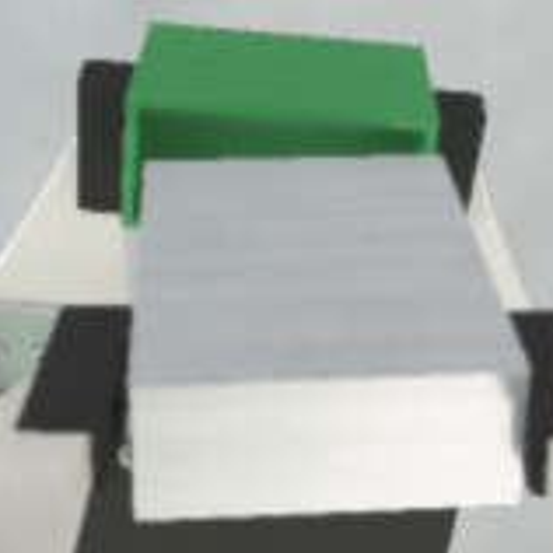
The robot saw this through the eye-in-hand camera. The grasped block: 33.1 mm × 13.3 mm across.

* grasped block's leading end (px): [294, 211]
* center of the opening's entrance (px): [277, 175]
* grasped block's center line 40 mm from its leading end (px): [324, 407]
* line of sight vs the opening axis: 24°
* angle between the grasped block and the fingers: 6°
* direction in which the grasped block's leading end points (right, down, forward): [-0.09, -0.39, 0.92]
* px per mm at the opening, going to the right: 8.1
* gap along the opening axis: 14.2 mm
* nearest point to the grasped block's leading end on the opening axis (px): [275, 227]
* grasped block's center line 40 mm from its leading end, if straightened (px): [289, 411]
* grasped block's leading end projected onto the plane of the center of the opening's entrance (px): [295, 161]

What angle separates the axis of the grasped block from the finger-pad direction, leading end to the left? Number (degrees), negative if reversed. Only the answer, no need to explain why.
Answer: +5

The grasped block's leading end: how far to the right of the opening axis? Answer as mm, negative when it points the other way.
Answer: +2.1

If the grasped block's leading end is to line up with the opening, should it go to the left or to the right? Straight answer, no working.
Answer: left

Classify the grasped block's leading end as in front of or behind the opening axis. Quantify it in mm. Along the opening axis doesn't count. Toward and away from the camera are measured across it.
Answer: in front, 2.0 mm

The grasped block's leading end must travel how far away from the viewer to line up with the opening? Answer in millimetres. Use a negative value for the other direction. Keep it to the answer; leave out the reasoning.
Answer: +2.0

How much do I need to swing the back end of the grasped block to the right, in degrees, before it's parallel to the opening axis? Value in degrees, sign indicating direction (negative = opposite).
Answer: -4

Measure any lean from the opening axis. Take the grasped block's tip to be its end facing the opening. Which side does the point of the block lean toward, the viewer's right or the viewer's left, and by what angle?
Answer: The viewer's left, 4°

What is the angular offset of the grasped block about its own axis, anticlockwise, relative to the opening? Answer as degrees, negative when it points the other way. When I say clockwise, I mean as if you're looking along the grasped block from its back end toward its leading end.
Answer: +5
